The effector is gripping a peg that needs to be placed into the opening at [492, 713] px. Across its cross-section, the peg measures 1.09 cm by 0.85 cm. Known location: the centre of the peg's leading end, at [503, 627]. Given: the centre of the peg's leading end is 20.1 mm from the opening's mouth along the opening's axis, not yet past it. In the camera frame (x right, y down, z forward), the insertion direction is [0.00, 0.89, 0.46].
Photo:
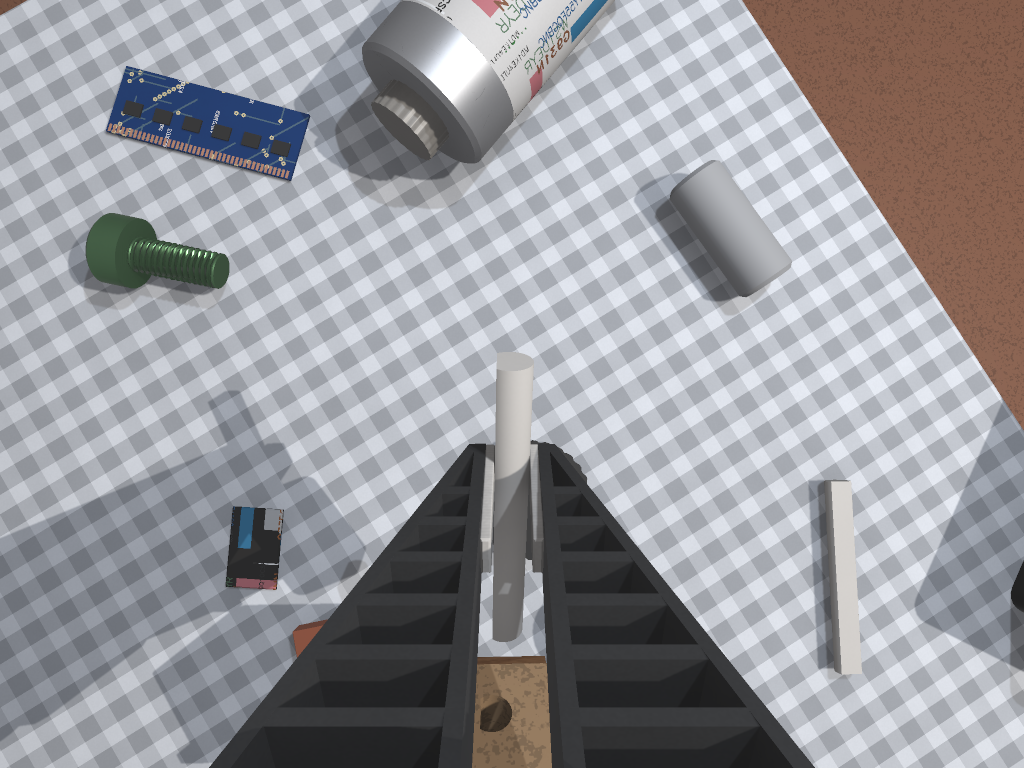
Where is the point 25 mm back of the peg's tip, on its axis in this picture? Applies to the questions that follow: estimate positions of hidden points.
[505, 558]
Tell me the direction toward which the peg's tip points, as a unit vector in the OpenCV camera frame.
[-0.02, 0.90, 0.44]
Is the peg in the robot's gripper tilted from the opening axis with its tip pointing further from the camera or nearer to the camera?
Nearer
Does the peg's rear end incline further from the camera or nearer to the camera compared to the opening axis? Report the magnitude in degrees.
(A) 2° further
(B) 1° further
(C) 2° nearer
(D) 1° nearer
A
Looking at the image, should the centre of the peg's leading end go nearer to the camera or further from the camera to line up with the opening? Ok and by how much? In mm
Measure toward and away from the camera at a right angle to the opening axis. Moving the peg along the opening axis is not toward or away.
12.5 mm nearer
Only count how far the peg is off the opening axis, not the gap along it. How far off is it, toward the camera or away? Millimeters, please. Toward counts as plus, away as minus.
-12.5 mm
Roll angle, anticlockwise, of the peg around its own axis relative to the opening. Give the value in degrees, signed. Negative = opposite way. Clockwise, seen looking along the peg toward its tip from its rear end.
-1
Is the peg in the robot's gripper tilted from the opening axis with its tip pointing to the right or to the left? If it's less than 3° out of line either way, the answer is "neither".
neither
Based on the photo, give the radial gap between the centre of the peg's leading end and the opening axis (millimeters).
13.0
